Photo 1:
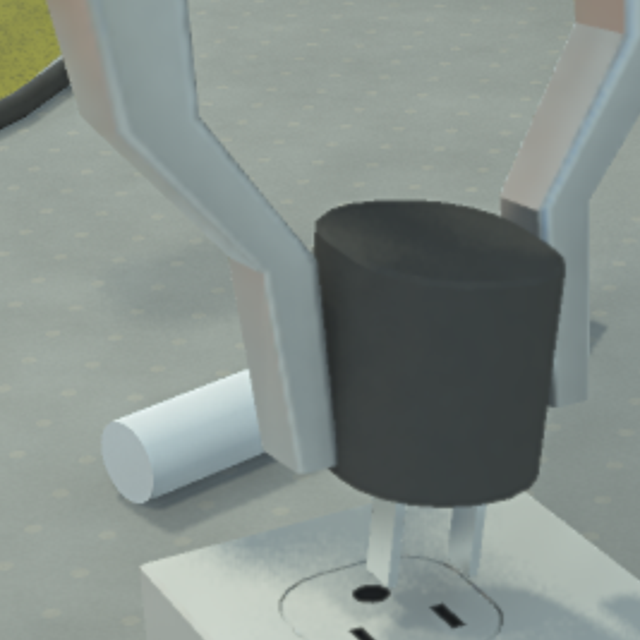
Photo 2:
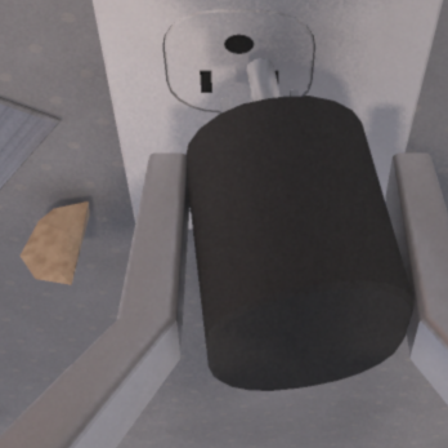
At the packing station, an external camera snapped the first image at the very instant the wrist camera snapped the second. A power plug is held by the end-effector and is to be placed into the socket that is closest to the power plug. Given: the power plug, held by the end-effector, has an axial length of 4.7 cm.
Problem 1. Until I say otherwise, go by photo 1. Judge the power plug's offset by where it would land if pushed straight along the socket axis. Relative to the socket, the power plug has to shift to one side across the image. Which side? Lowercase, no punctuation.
left

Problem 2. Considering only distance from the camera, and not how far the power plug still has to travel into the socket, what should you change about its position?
Move it closer to the camera

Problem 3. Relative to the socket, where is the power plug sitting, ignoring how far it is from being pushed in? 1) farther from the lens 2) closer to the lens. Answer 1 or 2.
1

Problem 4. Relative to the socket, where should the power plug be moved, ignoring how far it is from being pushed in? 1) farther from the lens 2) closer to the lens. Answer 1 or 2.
2

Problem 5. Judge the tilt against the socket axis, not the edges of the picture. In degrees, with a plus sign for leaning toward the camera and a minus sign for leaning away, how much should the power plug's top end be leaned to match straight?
+4°

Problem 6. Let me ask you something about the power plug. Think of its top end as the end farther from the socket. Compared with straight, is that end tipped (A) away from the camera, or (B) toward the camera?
A

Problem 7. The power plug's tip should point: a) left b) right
b

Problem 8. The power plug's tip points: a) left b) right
a

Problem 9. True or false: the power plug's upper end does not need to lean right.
true
